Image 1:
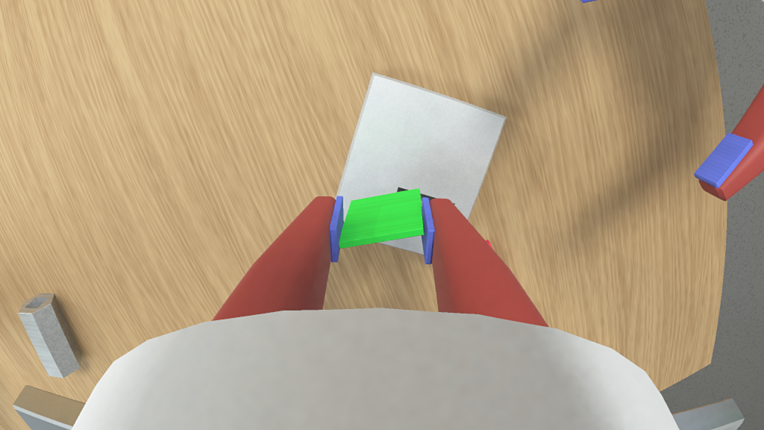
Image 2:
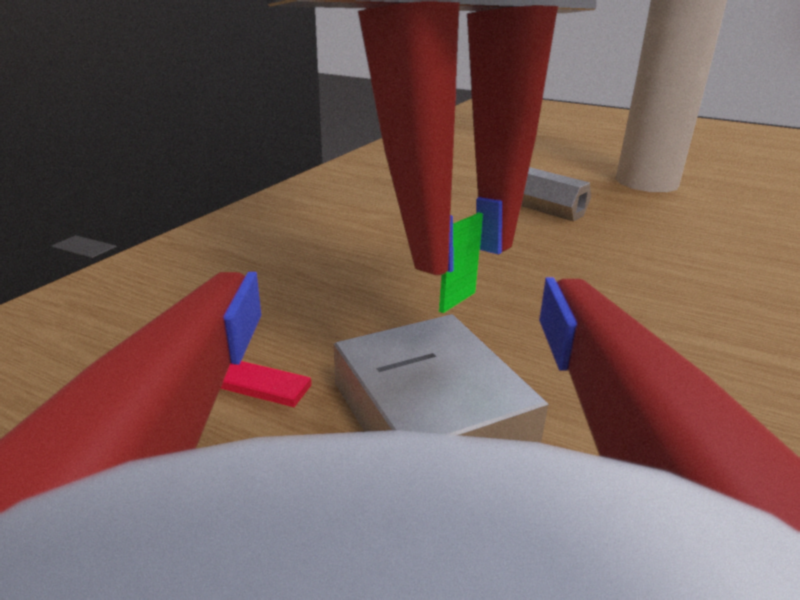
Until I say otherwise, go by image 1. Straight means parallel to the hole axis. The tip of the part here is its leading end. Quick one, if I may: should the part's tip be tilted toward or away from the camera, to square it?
Away

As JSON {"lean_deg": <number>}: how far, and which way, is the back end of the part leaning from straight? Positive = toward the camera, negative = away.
{"lean_deg": -2}

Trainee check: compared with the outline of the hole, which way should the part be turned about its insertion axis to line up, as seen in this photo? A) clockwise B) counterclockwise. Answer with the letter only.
A

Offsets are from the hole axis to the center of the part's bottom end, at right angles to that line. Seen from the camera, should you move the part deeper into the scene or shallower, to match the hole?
Deeper

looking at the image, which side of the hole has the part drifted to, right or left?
left

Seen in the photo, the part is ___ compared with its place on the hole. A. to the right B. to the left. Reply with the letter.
B

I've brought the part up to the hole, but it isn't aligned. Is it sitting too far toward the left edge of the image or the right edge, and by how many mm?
The left edge, 14.3 mm

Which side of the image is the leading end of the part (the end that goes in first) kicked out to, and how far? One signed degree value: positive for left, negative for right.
-5°

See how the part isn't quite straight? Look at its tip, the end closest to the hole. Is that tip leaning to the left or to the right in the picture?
Right

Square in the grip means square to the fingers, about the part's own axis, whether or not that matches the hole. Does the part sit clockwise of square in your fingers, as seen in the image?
No

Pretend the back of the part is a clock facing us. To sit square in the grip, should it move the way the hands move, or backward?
It should move the way the hands move, 13°.

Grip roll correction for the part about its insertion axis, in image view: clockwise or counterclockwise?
clockwise
